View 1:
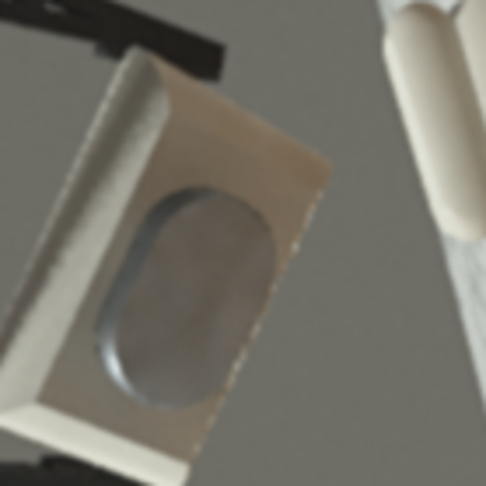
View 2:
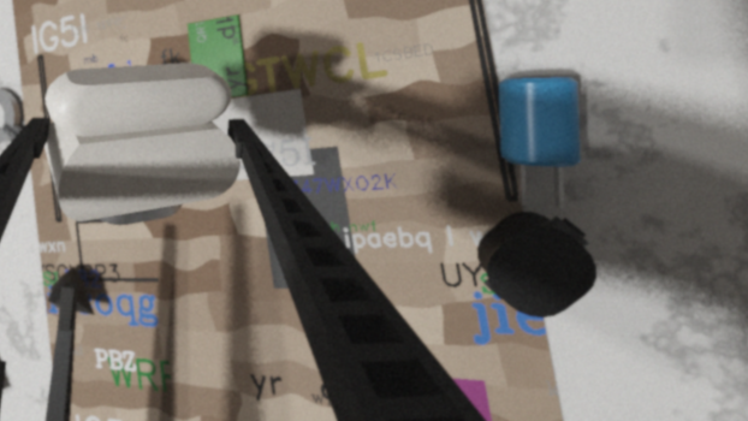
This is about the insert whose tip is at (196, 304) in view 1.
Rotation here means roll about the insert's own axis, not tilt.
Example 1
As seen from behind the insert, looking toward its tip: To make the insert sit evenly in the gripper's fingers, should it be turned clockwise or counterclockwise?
Clockwise
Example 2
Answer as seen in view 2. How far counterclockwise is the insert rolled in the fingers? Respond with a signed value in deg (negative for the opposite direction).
17
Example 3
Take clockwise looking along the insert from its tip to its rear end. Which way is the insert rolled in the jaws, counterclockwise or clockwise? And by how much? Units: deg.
Clockwise, 17 degrees
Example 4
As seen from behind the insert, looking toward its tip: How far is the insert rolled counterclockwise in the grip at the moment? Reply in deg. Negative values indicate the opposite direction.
17
